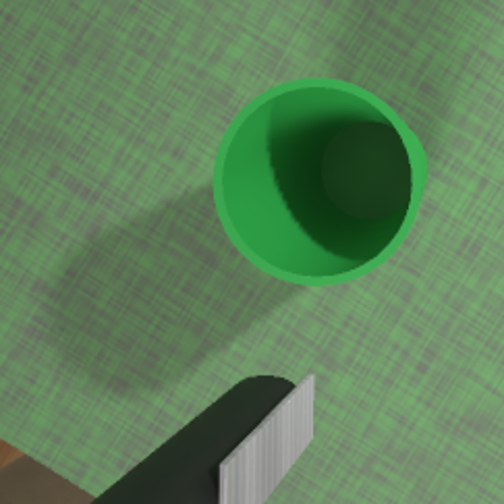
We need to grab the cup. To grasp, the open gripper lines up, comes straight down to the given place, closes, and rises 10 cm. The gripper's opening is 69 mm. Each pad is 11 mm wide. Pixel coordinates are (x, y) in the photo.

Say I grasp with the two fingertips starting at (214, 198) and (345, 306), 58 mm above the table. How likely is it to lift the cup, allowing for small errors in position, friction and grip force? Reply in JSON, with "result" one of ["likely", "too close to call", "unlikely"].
{"result": "unlikely"}
